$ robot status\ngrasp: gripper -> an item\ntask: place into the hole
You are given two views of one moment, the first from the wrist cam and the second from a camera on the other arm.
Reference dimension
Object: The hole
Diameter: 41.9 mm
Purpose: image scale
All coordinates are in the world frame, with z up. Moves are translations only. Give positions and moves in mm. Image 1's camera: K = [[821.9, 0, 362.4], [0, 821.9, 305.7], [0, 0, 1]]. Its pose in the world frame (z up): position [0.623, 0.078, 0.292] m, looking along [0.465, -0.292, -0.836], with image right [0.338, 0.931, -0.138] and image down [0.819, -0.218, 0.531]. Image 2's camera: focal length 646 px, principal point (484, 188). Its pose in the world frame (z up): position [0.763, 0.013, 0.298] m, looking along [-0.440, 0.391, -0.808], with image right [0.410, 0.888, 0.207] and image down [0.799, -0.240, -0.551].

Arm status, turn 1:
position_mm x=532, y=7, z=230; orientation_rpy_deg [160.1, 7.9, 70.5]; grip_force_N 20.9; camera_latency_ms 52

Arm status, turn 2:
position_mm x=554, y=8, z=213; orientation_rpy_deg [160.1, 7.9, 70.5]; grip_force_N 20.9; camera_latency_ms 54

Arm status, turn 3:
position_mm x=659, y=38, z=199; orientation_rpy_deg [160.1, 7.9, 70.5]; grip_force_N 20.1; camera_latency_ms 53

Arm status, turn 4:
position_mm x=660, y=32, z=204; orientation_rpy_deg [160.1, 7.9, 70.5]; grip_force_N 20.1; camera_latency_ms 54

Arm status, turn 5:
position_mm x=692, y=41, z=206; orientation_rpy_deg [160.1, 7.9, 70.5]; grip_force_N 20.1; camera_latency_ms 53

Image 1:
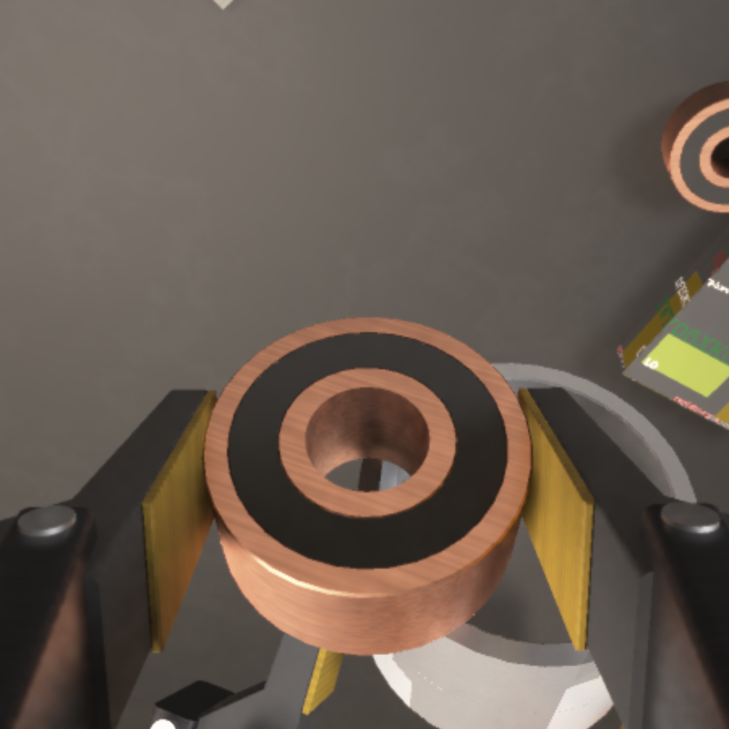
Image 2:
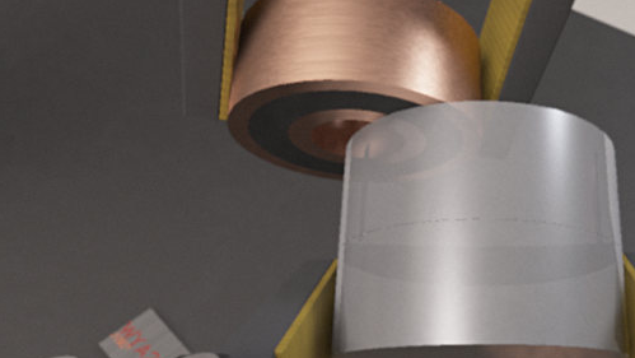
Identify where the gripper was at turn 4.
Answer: x=660, y=32, z=204
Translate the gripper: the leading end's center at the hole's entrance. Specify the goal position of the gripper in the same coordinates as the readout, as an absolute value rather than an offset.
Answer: x=699, y=62, z=201
